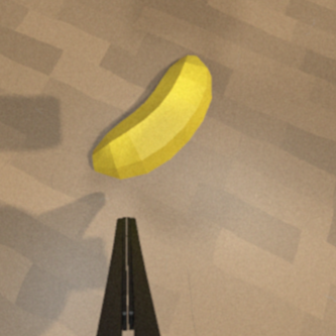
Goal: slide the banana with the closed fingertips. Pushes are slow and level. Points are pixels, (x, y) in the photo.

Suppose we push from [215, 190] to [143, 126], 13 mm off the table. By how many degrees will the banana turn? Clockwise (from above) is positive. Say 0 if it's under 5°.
31
